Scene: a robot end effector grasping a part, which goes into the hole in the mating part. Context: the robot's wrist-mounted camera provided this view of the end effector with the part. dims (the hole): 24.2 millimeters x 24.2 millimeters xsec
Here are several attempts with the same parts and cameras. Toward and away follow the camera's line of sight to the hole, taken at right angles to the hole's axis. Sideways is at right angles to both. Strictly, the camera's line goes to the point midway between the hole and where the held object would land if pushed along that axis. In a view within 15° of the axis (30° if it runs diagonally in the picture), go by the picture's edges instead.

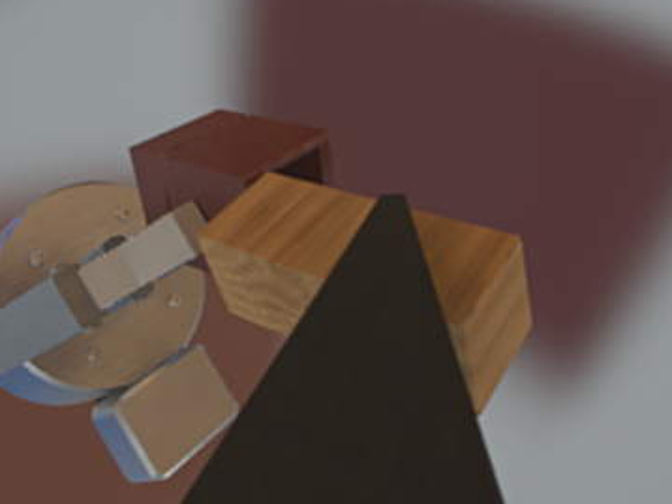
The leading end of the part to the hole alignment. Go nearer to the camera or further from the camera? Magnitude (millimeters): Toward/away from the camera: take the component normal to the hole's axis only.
further, 14.7 mm
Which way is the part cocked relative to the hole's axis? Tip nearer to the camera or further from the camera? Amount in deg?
0°
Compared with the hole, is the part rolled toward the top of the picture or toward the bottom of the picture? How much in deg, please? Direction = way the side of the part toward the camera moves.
down, 12°
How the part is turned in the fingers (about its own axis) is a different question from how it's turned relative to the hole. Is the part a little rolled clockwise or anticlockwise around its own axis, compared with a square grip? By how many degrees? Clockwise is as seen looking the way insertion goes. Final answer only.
anticlockwise, 12°
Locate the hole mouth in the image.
[299, 210]
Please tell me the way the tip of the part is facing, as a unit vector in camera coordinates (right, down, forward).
[-0.82, -0.15, 0.56]

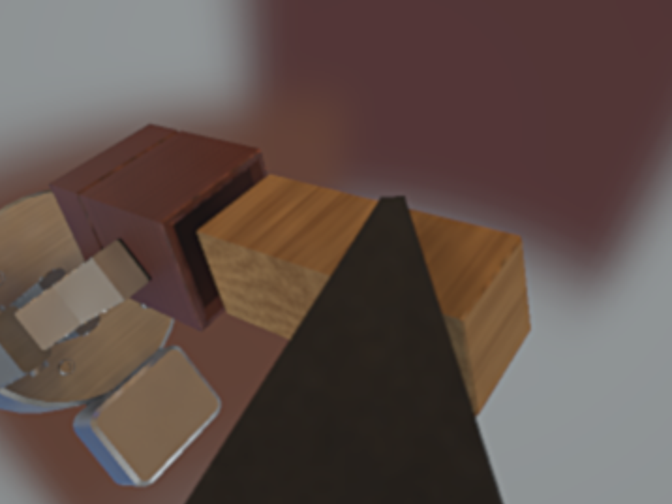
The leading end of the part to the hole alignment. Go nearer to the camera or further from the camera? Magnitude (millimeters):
further, 0.4 mm
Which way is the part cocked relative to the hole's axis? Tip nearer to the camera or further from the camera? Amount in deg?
0°
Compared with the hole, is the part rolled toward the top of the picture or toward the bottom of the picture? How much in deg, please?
0°
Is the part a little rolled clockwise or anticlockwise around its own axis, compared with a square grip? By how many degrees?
anticlockwise, 8°
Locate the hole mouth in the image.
[232, 238]
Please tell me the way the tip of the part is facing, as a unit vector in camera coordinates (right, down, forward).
[-0.82, -0.14, 0.56]

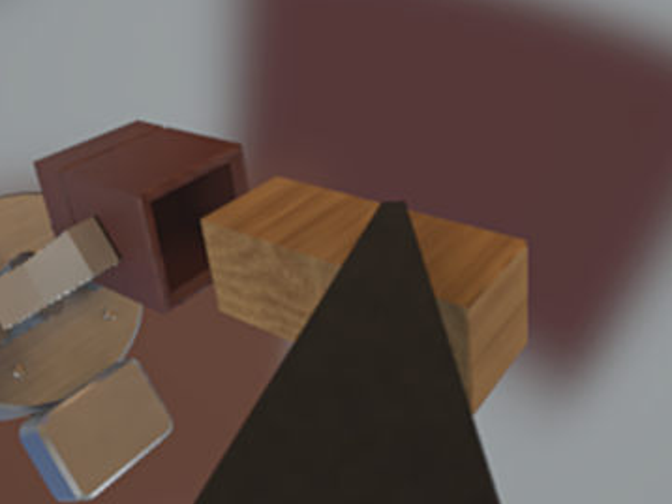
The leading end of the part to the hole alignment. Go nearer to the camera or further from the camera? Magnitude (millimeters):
0.0 mm
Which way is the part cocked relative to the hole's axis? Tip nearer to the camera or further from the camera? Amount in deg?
0°
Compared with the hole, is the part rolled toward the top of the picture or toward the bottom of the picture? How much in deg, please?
0°
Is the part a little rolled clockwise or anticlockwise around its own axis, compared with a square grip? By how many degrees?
0°
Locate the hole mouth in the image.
[206, 227]
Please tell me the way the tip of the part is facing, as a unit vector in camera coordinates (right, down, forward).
[-0.82, -0.15, 0.56]

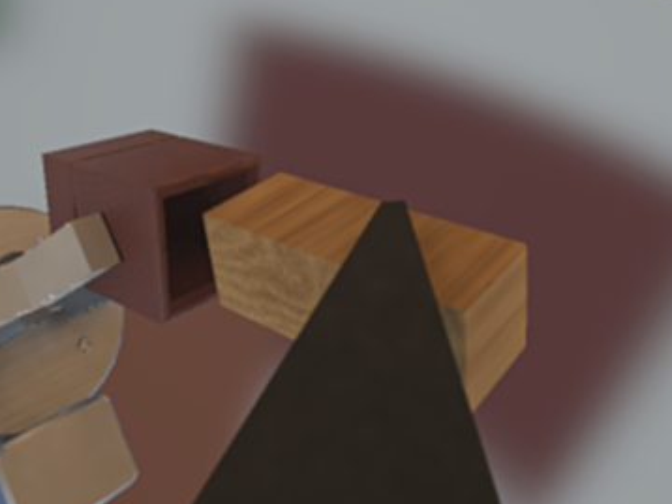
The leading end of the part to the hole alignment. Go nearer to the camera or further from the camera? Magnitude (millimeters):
nearer, 4.6 mm
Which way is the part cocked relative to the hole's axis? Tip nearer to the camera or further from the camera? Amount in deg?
further, 1°
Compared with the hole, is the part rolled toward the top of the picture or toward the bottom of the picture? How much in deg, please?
down, 9°
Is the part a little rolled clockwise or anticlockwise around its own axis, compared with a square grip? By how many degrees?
0°
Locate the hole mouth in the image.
[215, 235]
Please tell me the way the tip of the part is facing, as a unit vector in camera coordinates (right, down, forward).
[-0.80, -0.17, 0.57]

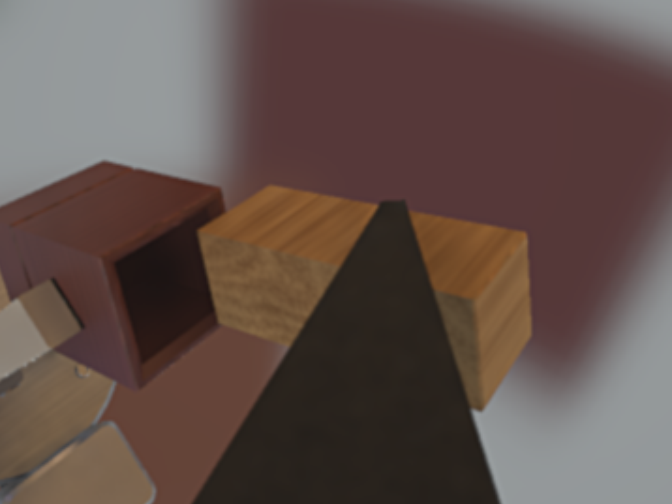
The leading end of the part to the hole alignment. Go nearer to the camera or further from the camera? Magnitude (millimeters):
nearer, 13.7 mm
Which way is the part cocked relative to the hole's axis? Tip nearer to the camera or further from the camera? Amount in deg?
nearer, 1°
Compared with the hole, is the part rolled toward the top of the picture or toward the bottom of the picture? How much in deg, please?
0°
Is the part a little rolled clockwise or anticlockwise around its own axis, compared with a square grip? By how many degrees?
0°
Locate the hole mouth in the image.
[182, 285]
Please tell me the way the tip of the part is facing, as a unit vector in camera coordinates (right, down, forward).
[-0.84, -0.10, 0.53]

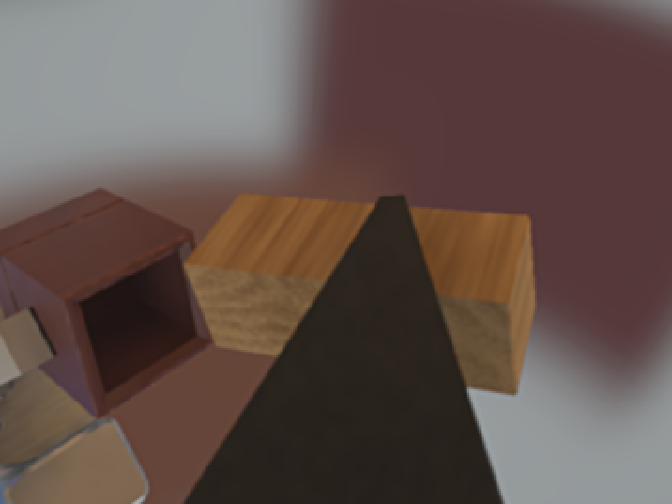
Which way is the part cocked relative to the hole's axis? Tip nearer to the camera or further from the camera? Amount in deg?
nearer, 12°
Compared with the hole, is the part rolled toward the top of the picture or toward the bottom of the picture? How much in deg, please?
down, 10°
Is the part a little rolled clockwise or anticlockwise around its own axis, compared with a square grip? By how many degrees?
anticlockwise, 10°
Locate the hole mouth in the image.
[147, 323]
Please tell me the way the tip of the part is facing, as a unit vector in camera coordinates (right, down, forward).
[-0.94, -0.03, 0.35]

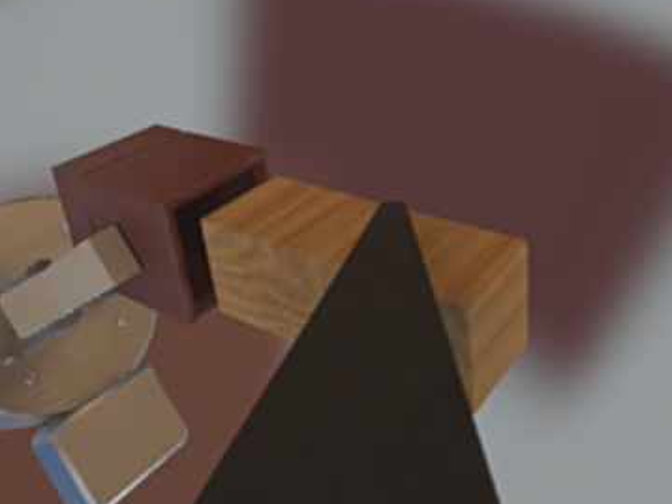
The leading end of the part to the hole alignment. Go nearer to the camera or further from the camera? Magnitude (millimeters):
0.0 mm
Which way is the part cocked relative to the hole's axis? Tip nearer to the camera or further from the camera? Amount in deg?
0°
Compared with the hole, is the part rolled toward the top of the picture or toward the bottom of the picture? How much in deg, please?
0°
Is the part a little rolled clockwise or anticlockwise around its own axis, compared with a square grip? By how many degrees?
0°
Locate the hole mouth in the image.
[230, 235]
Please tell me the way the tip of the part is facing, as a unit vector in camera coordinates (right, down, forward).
[-0.82, -0.15, 0.56]

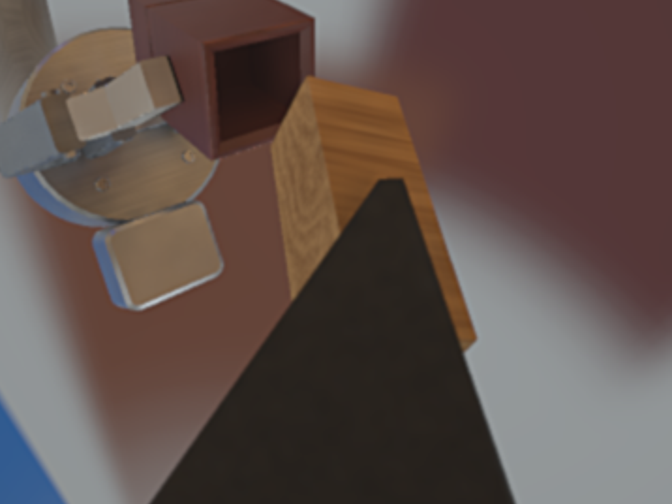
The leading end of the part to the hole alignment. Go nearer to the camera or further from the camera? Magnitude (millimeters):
nearer, 7.1 mm
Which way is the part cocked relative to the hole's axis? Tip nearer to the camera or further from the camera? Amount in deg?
further, 9°
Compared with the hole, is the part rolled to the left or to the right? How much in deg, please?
right, 17°
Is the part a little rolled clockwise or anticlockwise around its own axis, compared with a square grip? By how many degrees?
clockwise, 27°
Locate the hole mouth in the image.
[264, 89]
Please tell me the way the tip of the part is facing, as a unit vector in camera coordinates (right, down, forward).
[-0.21, -0.69, 0.69]
